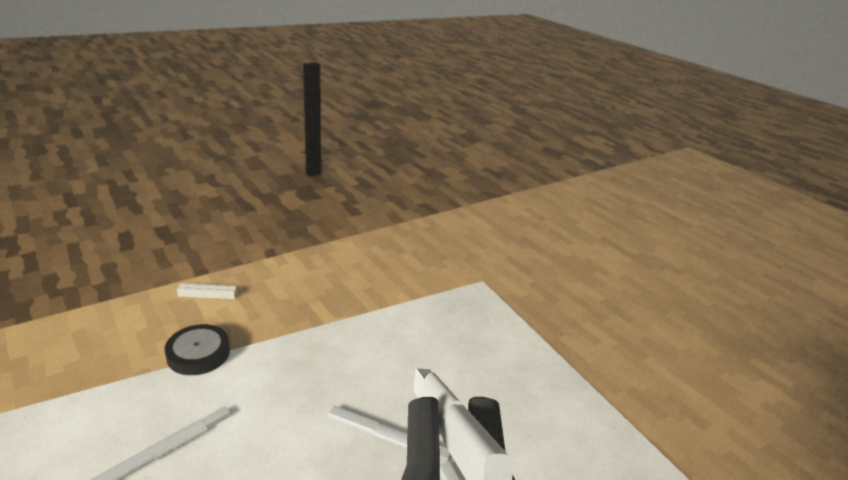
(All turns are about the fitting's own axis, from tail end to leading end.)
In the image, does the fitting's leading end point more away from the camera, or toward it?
Away
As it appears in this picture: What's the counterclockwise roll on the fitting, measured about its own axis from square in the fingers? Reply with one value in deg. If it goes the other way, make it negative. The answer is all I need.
-6
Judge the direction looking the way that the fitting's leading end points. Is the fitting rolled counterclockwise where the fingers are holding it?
No
